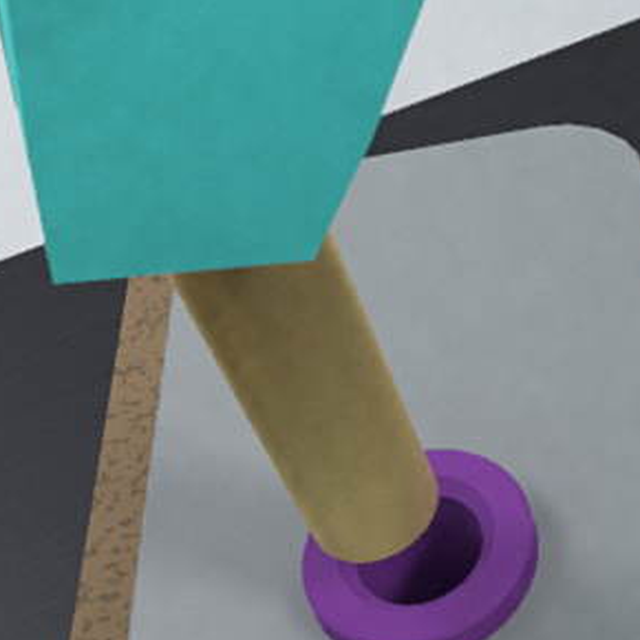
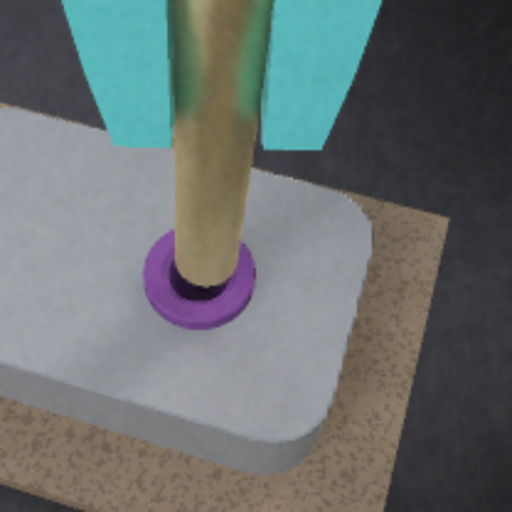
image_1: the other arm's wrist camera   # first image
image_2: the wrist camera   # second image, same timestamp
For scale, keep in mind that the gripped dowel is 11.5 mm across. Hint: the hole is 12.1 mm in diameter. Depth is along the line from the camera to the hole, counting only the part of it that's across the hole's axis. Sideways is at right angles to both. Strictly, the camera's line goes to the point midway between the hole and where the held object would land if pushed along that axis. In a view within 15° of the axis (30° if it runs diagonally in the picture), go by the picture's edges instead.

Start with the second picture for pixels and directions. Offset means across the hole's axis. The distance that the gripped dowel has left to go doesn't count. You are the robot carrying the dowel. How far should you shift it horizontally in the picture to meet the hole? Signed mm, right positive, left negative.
-1 mm
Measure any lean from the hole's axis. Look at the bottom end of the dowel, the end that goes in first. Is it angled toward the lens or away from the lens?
away
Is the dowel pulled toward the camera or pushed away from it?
pulled
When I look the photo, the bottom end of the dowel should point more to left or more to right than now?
right
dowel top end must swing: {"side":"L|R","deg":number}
{"side":"L","deg":2}
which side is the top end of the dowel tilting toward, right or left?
right
